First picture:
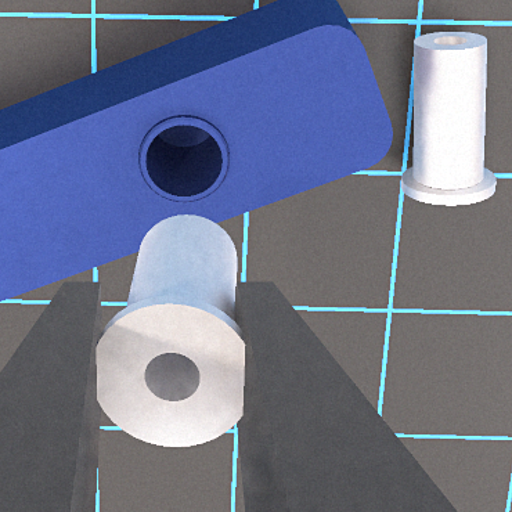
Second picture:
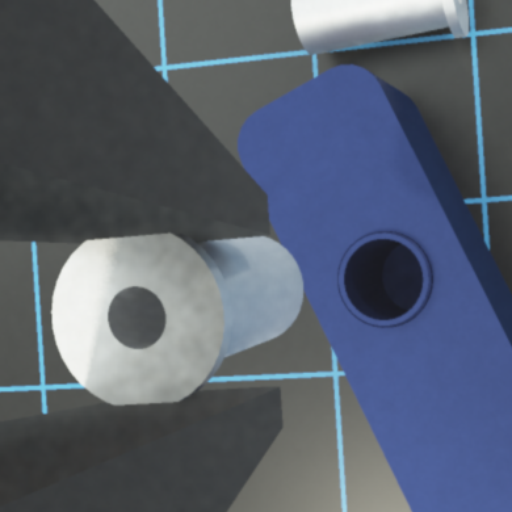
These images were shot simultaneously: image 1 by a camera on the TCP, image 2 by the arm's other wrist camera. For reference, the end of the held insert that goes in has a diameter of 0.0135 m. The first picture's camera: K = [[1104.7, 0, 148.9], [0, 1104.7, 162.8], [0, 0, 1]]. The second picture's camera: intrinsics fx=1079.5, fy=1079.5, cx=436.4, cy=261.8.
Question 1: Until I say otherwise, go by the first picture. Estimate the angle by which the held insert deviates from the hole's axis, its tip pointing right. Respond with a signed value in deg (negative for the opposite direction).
3

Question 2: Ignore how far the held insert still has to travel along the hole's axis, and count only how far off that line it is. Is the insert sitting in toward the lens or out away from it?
in

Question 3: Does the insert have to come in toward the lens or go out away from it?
out

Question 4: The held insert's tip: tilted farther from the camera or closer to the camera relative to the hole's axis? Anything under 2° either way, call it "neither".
neither
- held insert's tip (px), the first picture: (187, 260)
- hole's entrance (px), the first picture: (184, 161)
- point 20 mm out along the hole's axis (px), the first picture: (184, 205)
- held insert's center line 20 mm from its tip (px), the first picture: (178, 332)
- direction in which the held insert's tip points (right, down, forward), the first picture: [0.09, -0.35, 0.93]
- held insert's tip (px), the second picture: (252, 288)
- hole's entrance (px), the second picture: (383, 279)
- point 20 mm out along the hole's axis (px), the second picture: (349, 283)
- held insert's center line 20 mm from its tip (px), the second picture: (181, 306)
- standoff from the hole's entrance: 4.87 cm
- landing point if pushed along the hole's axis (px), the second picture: (358, 278)
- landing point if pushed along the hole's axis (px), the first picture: (186, 138)
